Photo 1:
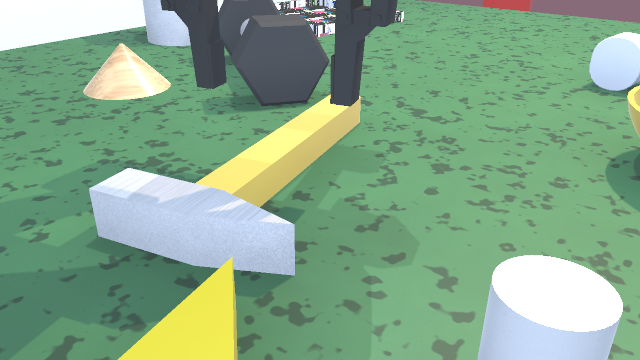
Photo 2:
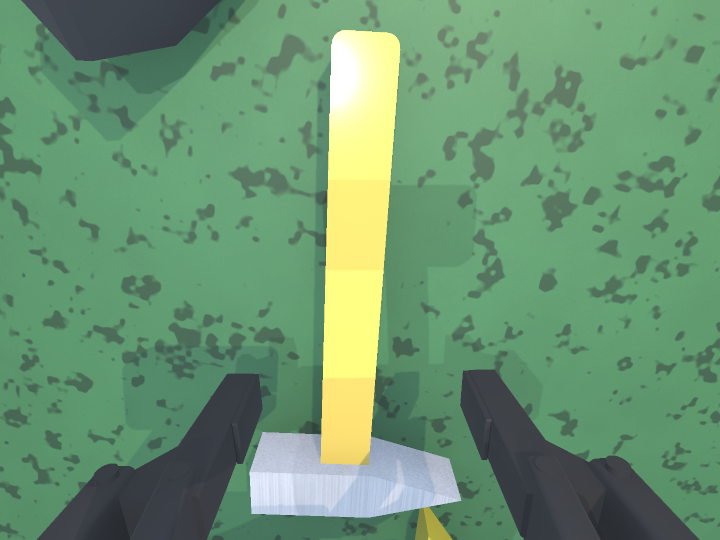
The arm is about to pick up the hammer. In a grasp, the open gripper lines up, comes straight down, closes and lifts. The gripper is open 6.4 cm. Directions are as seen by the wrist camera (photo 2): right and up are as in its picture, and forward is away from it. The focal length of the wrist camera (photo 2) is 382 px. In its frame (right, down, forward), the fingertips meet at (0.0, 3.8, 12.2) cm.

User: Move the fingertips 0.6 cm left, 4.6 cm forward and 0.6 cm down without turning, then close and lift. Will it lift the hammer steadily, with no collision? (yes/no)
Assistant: yes
